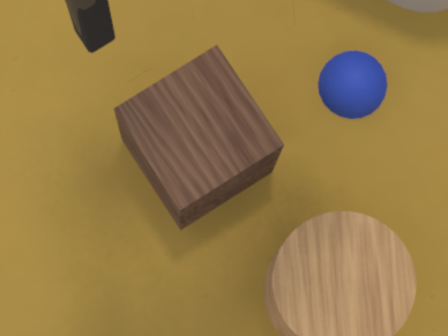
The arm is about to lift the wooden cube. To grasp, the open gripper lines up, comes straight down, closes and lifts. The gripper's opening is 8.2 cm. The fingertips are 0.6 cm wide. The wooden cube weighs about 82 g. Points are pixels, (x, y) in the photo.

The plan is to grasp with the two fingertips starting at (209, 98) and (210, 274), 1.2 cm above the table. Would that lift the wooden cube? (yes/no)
no
